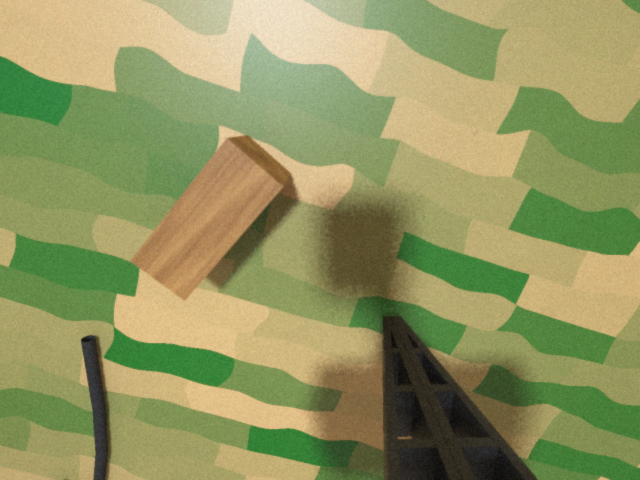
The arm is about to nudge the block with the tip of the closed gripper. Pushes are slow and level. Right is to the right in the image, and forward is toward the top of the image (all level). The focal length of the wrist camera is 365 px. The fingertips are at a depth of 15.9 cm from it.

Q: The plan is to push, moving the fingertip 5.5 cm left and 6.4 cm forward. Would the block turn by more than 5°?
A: Yes

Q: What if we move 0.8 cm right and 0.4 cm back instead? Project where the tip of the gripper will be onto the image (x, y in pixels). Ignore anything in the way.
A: (408, 337)

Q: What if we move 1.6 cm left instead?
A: (355, 329)

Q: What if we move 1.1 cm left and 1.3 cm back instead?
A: (365, 354)

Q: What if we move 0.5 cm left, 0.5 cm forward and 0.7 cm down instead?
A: (377, 311)

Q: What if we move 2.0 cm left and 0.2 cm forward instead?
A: (344, 326)

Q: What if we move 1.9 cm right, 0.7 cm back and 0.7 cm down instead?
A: (428, 334)
